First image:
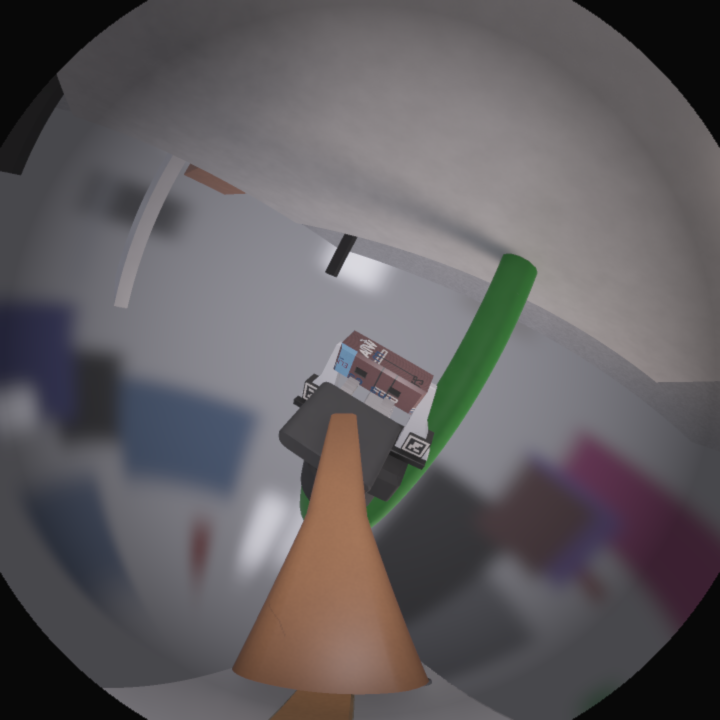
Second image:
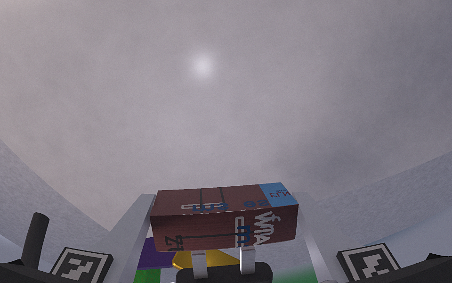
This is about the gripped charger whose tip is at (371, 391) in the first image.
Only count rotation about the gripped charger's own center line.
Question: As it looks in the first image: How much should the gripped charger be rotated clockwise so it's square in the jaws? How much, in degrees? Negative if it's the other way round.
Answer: -18
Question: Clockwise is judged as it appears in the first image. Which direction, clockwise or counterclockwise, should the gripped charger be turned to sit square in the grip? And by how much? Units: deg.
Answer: Counterclockwise, 18°
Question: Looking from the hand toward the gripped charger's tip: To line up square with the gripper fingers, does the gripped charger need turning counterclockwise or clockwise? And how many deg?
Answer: Counterclockwise, 18°
